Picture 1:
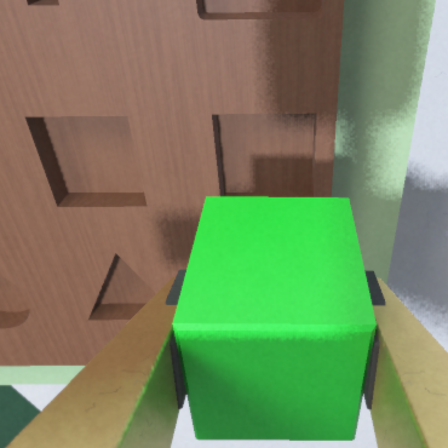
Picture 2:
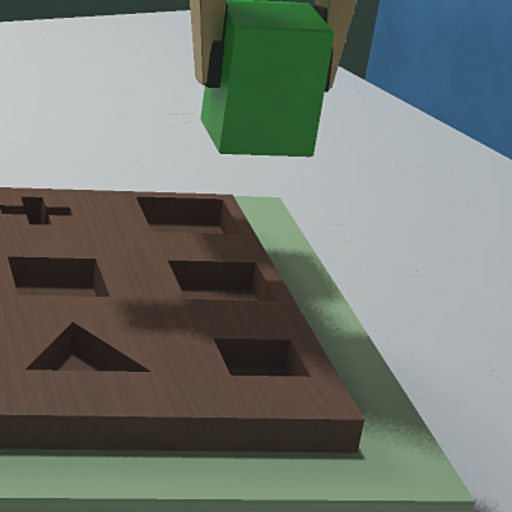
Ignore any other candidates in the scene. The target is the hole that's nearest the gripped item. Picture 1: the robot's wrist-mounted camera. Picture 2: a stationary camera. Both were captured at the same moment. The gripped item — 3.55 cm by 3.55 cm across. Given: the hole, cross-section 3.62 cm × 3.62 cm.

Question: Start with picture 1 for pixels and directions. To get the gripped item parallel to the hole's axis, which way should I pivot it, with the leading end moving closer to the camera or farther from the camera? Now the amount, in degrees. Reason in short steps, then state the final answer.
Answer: If it were straight, the gripped item would be seen about 35° from end-on
It's seen about 35° from end-on
Its rear end leans 35 - 35 = 0°
Final answer: 0°
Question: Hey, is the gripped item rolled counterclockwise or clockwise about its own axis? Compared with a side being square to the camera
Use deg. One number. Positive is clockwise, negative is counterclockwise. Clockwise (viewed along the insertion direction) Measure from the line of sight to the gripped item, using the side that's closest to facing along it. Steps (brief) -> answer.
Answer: Across its leading end, its midline runs from (215, 253) to (339, 254)
Square to the camera, that would run from (215, 252) to (338, 254)
So it's rolled about 1° counterclockwise
Final answer: -1
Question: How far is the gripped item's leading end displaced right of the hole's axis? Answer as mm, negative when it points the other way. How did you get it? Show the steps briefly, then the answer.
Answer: Leading end at (277, 253), hole at (265, 163)
Gap along the axis ≈ 57.7 mm
Pushed straight in, it lands at (278, 162)
Its miss has a component of 12.7 px right
Scale that way ≈ 2.71 px/mm
Offset = 12.7 / 2.71 = 4.7 mm
Final answer: +4.7
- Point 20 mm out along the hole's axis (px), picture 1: (264, 188)
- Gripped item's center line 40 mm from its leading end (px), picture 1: (275, 364)
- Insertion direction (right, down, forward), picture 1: [-0.01, -0.64, 0.77]
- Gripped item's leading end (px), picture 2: (255, 139)
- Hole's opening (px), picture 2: (221, 280)
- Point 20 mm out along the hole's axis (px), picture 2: (228, 232)
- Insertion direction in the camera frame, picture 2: [-0.08, 0.85, 0.52]
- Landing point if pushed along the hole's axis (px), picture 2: (233, 280)
